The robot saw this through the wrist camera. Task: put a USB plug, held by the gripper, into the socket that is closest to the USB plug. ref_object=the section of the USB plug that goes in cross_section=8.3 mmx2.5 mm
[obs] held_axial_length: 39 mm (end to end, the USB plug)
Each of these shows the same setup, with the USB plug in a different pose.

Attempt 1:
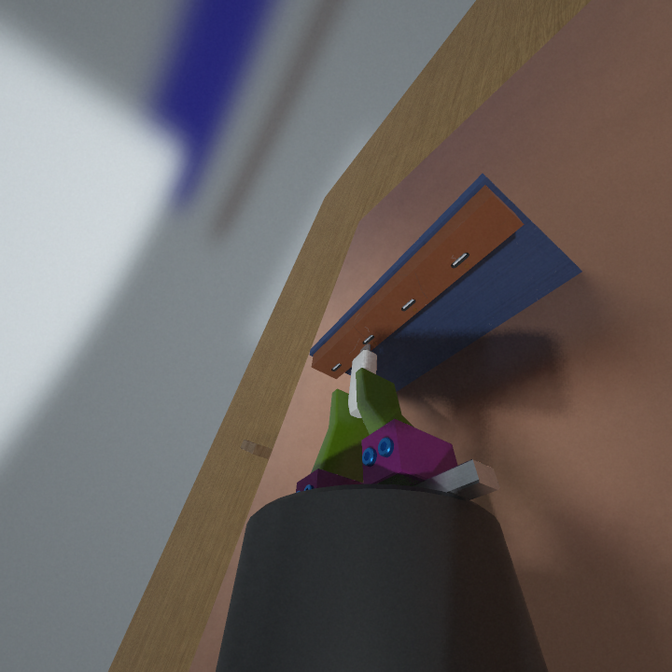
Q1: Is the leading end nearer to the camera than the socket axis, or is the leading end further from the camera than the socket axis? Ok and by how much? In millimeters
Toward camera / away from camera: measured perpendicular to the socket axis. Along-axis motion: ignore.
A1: 2.5 mm further
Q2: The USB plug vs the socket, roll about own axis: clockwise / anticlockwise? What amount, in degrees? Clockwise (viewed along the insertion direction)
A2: 6° anticlockwise
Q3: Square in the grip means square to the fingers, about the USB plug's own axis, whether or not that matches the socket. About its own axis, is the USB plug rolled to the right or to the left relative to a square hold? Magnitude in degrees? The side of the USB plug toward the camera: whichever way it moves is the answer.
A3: 6° left
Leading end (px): (365, 347)
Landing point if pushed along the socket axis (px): (365, 343)

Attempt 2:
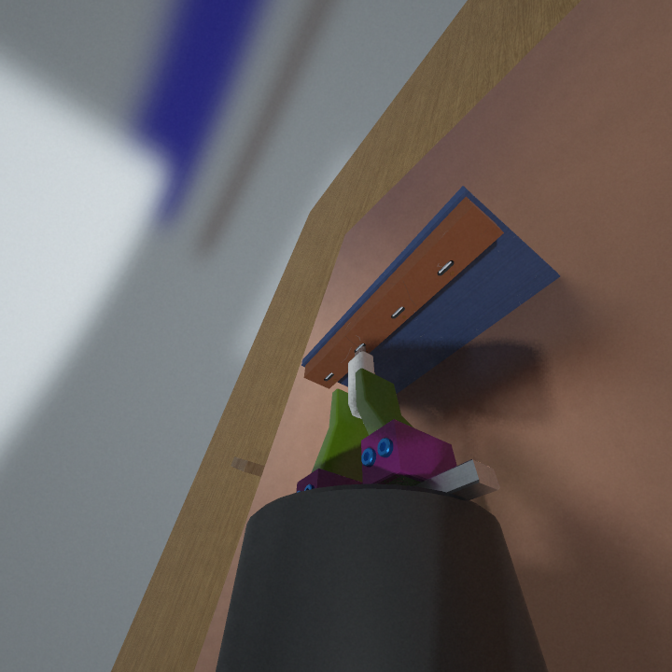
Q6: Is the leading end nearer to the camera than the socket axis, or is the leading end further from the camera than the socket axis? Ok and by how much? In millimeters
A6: 0.0 mm
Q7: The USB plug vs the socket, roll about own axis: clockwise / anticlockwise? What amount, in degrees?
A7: 0°
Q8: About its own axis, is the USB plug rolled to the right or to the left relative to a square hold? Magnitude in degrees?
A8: 0°
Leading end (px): (359, 350)
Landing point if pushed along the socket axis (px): (359, 348)

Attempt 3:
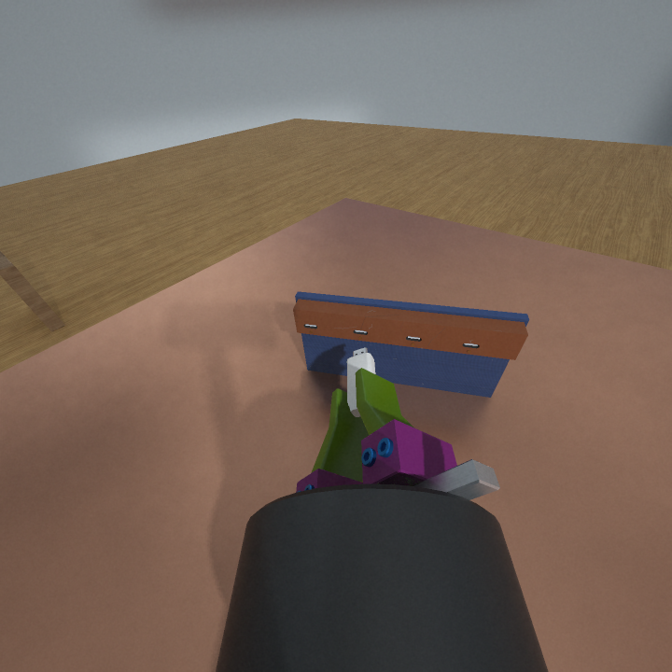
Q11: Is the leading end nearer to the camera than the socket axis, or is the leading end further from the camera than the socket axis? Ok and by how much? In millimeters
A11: 1.4 mm nearer
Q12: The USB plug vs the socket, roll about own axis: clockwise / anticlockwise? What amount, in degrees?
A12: 23° anticlockwise
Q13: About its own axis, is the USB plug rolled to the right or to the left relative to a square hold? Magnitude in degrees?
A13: 29° right
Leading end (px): (360, 350)
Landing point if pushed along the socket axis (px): (364, 331)

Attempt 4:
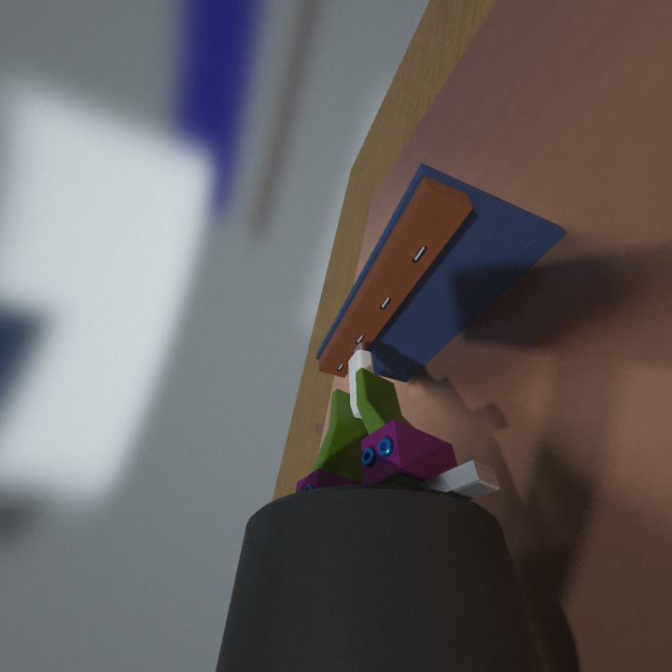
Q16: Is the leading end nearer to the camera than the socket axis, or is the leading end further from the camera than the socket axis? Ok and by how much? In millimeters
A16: 2.3 mm nearer
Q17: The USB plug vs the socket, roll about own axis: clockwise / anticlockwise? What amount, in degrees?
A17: 3° clockwise
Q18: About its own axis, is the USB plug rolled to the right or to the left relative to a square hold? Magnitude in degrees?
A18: 11° left
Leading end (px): (358, 346)
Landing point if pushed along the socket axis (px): (359, 337)

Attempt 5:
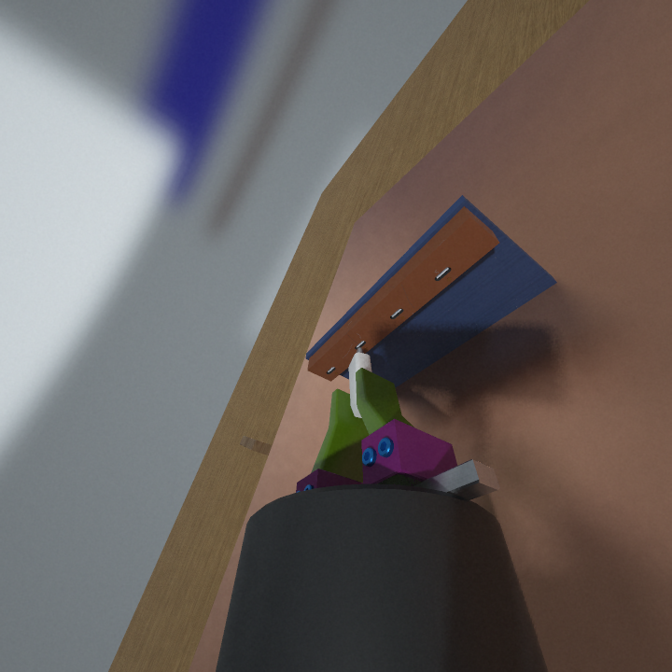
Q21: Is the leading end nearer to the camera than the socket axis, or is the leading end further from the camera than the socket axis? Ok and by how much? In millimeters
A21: 3.8 mm nearer
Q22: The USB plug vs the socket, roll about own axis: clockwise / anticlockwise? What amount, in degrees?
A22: 18° anticlockwise
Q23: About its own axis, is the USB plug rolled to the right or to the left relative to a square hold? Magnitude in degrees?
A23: 18° left
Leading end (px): (358, 352)
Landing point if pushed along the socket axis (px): (358, 340)

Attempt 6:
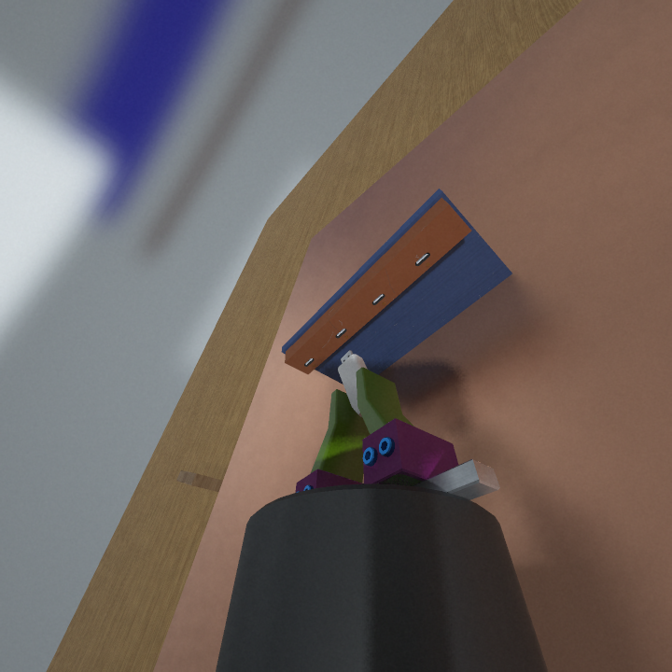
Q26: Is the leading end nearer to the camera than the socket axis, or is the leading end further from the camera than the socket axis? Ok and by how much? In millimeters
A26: 1.4 mm further
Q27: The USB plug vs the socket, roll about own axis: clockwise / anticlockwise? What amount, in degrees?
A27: 3° clockwise
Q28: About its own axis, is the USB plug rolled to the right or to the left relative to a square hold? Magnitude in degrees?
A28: 11° right
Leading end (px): (346, 355)
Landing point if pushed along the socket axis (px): (343, 335)

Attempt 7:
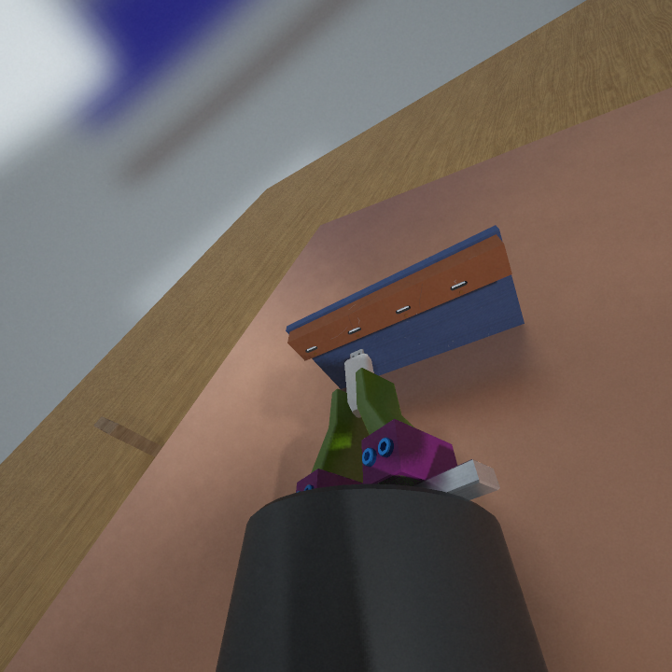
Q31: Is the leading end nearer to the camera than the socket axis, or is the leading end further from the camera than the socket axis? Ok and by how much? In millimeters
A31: 1.6 mm further
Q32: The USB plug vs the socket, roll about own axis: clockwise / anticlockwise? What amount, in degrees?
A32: 1° clockwise
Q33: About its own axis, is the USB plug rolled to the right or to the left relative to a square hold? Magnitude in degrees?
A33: 25° right
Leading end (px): (356, 352)
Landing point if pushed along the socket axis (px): (356, 332)

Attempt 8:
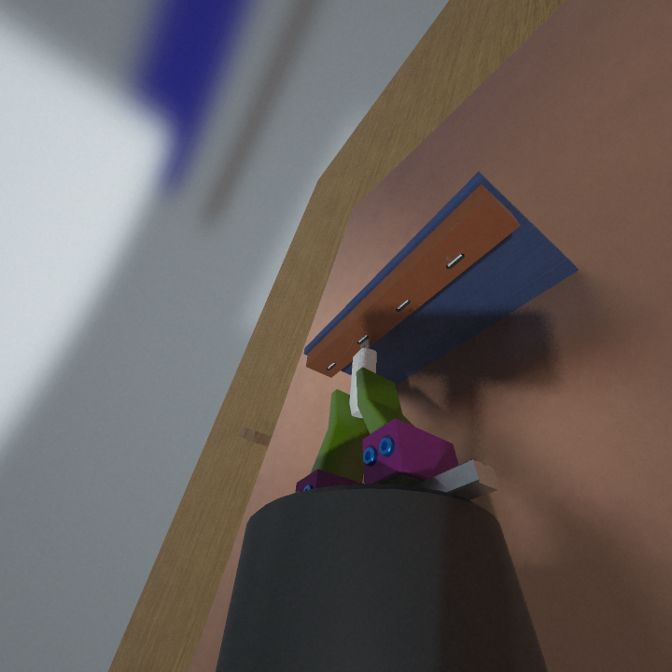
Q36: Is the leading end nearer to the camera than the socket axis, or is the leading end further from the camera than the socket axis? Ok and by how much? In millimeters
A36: 0.5 mm nearer
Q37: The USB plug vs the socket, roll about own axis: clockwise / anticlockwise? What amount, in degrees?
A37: 11° anticlockwise
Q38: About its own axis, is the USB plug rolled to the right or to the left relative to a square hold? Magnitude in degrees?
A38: 12° left
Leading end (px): (365, 342)
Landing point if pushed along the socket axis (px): (365, 339)
